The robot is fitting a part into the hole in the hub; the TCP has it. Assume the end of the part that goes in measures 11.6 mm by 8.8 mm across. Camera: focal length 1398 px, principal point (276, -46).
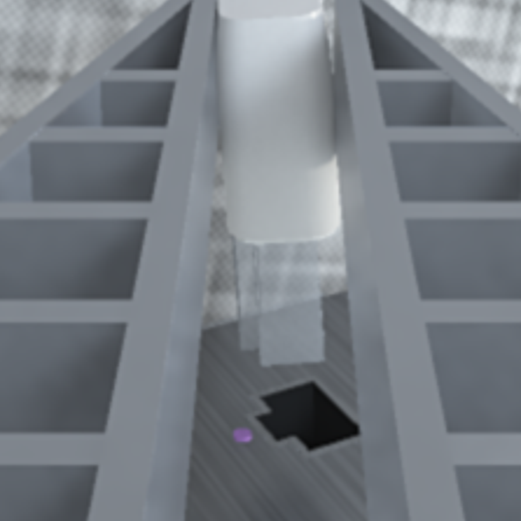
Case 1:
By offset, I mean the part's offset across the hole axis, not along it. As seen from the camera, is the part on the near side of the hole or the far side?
near
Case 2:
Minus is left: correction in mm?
2.0 mm
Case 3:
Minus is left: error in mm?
-2.0 mm
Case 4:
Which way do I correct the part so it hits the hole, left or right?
right
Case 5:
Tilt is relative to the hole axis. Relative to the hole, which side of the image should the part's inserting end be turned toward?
Left
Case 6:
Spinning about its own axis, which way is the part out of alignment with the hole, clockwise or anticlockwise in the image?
It's out clockwise.
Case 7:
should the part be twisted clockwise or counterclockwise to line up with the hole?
counterclockwise
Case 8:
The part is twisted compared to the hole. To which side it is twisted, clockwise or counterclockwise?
Clockwise
